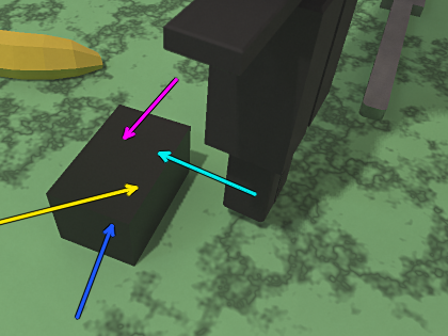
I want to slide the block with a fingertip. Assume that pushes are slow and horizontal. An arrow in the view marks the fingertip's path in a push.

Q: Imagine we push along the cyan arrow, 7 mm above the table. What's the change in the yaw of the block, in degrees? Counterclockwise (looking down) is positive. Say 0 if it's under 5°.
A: 36
